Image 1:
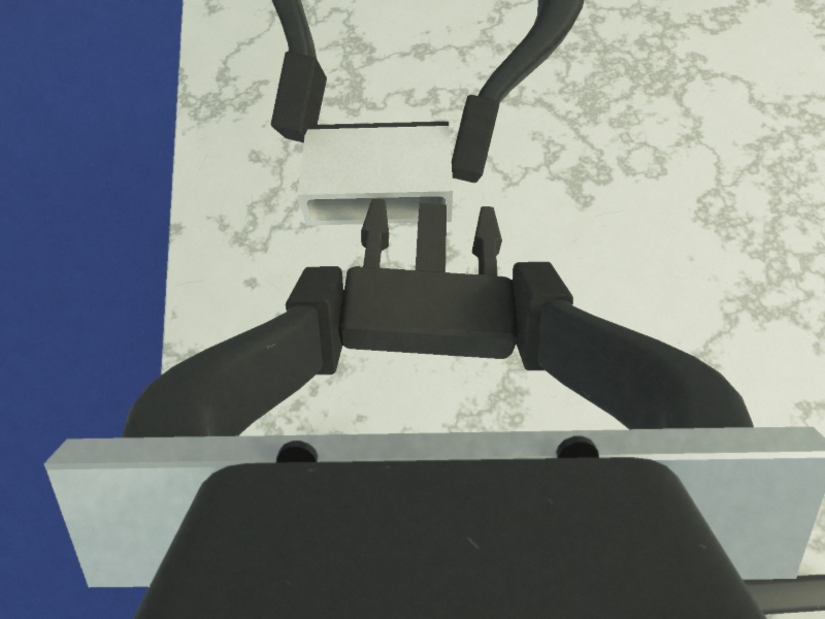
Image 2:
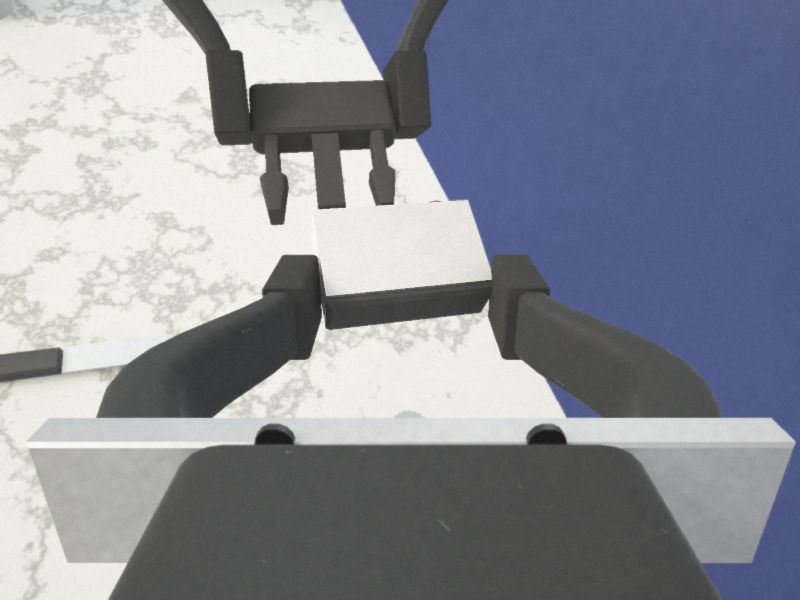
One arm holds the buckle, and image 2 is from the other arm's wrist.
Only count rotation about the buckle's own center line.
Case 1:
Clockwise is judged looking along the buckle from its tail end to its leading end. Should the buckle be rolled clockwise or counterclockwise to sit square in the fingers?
counterclockwise
